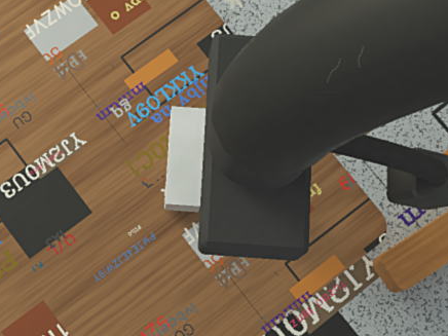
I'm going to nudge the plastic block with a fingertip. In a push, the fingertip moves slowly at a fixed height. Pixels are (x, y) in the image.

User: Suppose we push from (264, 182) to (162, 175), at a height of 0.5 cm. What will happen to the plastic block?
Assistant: It slides, and turns clockwise by about 45° (seen from above).
